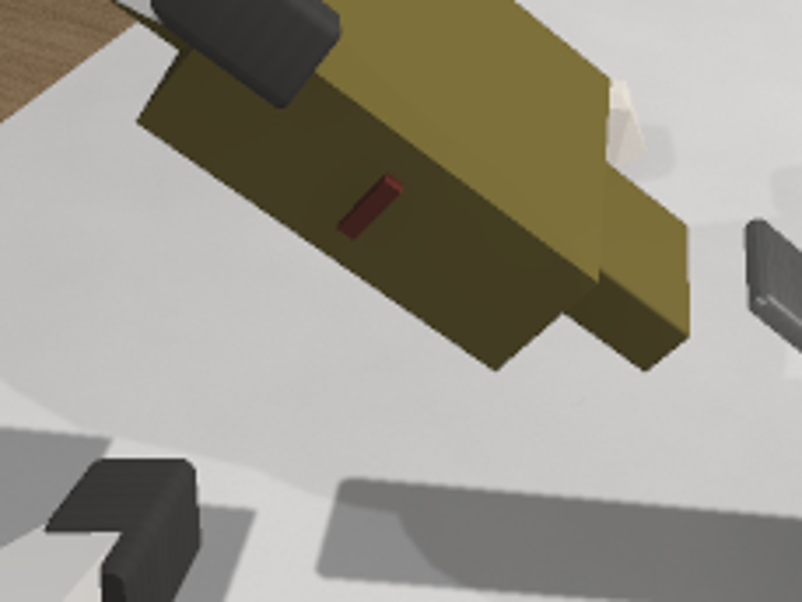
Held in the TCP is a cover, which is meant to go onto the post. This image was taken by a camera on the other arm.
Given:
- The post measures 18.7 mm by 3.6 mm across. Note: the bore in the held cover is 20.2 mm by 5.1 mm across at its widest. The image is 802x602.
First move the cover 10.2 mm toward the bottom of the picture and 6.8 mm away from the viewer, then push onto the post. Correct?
No. That move goes the wrong way. Move the cover 10.2 mm toward the top of the picture and 6.8 mm away from the viewer. Then slide it straight on.
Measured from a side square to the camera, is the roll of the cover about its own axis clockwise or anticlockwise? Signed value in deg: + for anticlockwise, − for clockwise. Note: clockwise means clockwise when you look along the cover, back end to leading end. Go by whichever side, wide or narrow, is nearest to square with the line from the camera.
-28
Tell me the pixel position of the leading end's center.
x=667, y=296
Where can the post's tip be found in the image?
x=751, y=259
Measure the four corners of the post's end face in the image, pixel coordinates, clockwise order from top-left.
x=744, y=226, x=754, y=218, x=759, y=295, x=748, y=303
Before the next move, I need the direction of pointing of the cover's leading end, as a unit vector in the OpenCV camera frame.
[0.76, 0.56, 0.33]
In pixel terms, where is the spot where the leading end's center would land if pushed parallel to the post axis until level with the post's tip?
x=719, y=337
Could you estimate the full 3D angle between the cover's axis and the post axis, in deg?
2°
